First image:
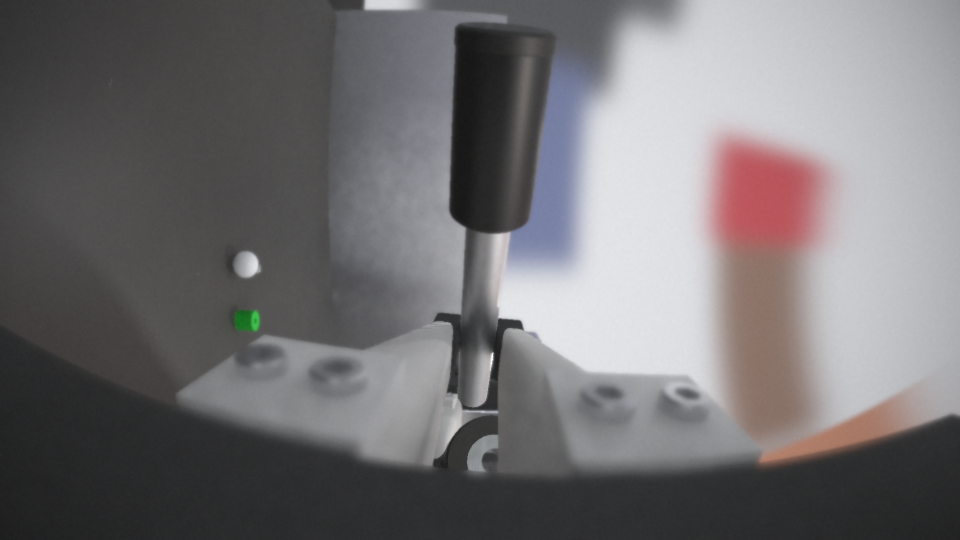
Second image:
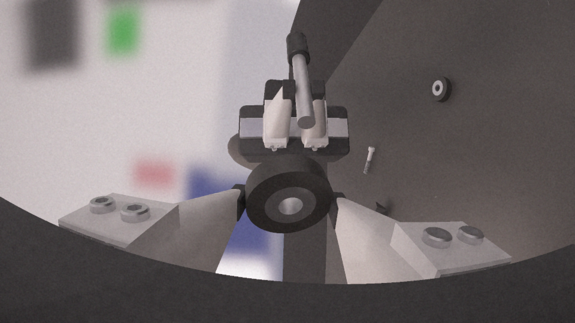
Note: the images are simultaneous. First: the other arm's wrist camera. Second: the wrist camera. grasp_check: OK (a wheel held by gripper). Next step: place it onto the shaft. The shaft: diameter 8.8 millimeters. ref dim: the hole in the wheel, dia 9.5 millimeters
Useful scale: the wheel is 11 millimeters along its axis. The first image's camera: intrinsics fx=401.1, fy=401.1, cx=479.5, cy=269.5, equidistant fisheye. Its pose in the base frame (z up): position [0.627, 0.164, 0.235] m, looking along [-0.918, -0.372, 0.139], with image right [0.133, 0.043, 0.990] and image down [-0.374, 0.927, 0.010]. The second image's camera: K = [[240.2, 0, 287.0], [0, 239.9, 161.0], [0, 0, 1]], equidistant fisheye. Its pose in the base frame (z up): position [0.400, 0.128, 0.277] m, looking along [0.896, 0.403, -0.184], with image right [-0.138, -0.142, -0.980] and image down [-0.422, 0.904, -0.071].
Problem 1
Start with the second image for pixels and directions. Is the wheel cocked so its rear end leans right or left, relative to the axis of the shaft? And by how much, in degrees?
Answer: right, 9 degrees
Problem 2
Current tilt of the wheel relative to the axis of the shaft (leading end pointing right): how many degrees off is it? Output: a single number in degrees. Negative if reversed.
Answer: -9
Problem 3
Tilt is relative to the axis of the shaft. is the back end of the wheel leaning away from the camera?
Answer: no
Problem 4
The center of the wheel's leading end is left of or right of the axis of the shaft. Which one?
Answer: left
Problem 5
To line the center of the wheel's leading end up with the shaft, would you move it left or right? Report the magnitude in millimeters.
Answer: right, 10.8 mm
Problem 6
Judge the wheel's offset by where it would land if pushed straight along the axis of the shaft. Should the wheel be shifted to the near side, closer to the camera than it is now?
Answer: Yes
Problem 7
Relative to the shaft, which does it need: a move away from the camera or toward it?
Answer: toward
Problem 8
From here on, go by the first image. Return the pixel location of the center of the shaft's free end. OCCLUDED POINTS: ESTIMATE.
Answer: (472, 394)
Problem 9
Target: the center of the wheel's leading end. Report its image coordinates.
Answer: (495, 461)
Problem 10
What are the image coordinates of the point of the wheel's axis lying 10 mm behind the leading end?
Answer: (489, 464)
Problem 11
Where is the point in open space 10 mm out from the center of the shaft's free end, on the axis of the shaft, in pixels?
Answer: (470, 411)
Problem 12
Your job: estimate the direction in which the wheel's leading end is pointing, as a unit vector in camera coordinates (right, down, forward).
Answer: [0.17, -0.54, -0.82]
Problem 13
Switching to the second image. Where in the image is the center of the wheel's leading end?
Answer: (286, 187)
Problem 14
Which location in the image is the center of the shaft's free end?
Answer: (306, 122)
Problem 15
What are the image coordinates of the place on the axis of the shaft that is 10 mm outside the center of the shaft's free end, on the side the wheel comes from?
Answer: (308, 138)
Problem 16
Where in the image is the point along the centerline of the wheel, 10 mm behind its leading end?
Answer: (290, 204)
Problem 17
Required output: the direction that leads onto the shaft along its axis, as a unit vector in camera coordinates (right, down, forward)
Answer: [-0.02, -0.80, 0.60]
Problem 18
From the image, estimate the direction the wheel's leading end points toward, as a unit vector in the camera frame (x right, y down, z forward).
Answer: [-0.16, -0.59, 0.80]
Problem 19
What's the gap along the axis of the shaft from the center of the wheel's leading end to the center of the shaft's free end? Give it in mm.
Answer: 30.4 mm
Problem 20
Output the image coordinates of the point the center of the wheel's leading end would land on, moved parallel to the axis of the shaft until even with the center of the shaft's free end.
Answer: (285, 134)
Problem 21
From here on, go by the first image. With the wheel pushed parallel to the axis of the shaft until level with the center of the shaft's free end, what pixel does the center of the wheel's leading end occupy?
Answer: (505, 420)
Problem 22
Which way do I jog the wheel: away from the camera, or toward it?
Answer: away
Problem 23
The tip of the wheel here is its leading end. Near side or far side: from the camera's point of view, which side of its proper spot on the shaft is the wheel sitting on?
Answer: Near side
